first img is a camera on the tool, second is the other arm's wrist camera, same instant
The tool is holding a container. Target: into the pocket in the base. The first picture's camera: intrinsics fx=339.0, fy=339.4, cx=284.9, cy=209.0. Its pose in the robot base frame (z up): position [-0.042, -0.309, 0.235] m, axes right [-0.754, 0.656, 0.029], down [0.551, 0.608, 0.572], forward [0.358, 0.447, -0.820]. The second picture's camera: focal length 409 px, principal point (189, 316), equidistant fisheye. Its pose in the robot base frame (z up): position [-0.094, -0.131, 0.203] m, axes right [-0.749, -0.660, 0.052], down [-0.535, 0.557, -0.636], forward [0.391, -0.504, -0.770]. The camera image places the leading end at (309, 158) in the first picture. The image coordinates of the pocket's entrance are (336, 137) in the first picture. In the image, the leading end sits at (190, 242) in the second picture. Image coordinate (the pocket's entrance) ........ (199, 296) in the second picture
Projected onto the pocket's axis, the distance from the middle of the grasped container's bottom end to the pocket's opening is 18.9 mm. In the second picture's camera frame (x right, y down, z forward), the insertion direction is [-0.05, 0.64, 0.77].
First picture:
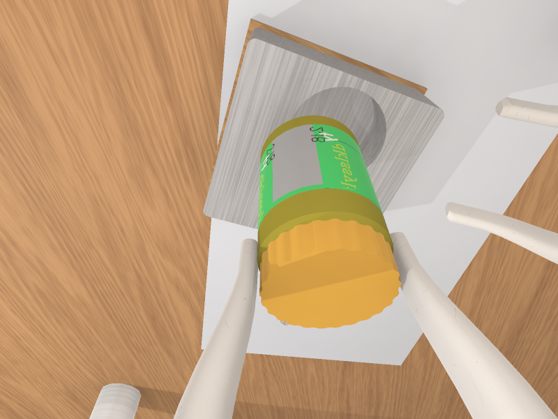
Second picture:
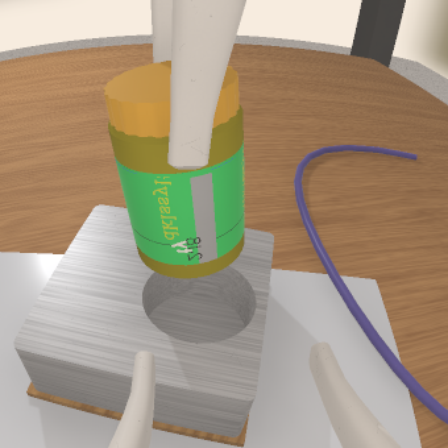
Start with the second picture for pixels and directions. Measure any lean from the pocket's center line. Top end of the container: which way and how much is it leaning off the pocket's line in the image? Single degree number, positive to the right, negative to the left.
-8°

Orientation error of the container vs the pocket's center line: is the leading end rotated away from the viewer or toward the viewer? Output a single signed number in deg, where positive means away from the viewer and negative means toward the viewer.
2

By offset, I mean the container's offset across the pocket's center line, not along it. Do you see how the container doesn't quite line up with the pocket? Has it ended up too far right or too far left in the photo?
It's ended up too far left.

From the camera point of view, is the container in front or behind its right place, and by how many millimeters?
Behind, 15.3 mm

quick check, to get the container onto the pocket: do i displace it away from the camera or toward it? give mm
toward the camera, 15.3 mm
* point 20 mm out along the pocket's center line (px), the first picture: (343, 153)
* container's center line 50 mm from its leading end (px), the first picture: (320, 233)
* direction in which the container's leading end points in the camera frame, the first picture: [-0.03, -0.69, 0.73]
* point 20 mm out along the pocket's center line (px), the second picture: (202, 265)
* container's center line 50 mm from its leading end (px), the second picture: (178, 145)
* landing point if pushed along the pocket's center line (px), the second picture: (188, 272)
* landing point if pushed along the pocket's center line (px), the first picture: (306, 142)
